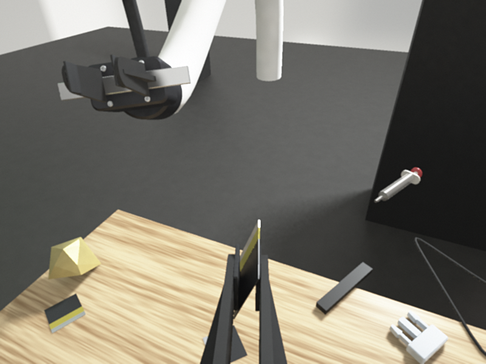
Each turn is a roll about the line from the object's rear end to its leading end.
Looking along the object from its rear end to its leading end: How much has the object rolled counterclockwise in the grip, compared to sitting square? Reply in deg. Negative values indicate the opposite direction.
-18
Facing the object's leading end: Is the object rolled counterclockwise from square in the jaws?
yes
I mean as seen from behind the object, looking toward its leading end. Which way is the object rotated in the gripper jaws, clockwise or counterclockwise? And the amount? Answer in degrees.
clockwise, 18 degrees
